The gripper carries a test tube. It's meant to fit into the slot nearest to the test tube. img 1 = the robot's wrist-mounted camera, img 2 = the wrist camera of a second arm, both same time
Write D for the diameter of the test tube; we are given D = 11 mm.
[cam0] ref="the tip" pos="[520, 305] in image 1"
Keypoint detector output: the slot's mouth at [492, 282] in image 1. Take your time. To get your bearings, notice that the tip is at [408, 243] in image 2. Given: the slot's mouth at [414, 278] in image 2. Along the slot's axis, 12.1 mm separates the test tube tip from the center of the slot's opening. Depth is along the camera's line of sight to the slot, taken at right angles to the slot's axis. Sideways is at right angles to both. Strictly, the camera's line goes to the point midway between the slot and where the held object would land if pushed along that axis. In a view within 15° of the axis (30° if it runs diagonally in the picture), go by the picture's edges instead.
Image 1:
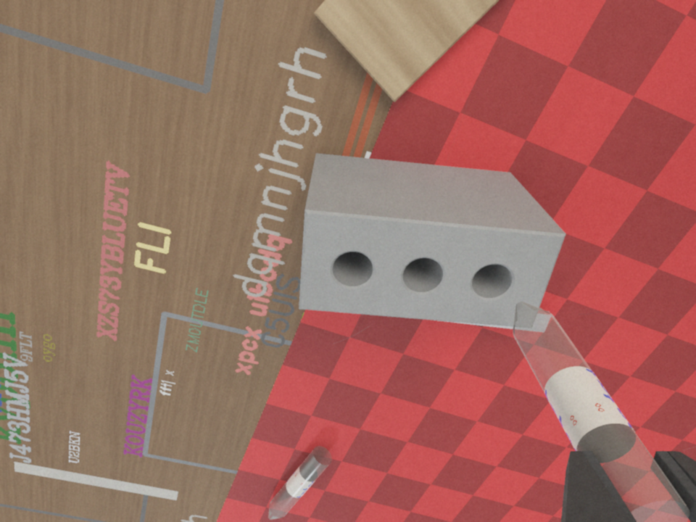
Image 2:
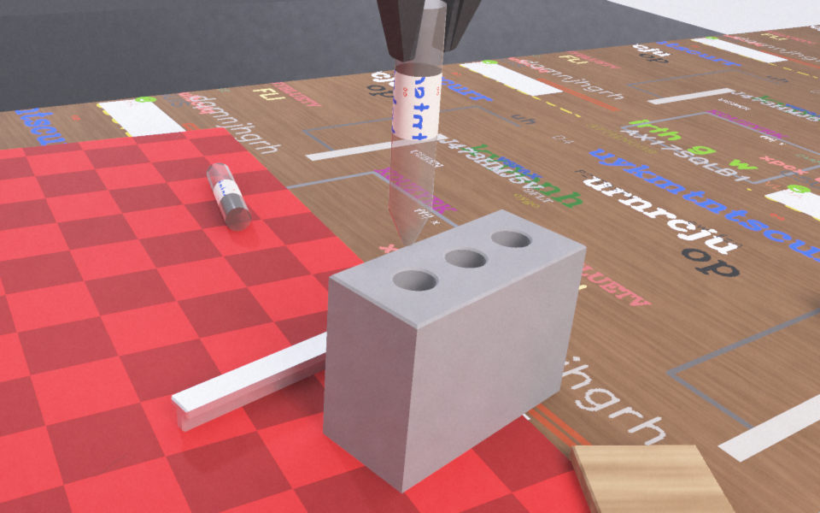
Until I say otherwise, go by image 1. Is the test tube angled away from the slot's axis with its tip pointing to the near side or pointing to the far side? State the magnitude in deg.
1° to the near side
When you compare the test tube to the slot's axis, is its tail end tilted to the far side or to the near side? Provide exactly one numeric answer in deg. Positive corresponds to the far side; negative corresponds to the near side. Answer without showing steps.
1
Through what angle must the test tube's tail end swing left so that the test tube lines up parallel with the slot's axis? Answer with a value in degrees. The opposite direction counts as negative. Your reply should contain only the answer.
2
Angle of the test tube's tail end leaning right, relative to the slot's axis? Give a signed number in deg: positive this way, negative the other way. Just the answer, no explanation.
2
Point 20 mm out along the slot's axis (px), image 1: [513, 323]
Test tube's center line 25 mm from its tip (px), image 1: [559, 368]
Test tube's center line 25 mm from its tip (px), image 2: [413, 153]
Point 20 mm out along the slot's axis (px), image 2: [420, 210]
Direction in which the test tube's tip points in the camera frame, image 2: [-0.05, 0.88, 0.48]
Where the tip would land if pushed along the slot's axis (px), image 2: [404, 284]
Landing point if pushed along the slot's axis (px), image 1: [507, 282]
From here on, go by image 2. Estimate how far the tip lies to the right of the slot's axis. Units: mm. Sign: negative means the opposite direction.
-2.5
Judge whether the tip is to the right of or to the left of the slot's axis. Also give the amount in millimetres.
2.5 mm left
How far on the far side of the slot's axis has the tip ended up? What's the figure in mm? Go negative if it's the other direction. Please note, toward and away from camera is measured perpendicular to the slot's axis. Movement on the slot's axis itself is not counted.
-3.7
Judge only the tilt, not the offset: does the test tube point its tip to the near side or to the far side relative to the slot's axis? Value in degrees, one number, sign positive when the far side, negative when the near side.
2
